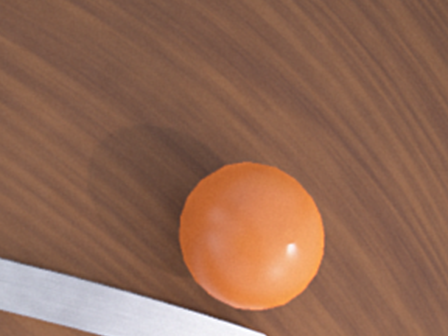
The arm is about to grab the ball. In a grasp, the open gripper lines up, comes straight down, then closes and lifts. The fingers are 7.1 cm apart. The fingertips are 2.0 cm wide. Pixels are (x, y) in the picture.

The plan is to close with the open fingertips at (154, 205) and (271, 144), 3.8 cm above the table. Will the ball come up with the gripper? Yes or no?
No
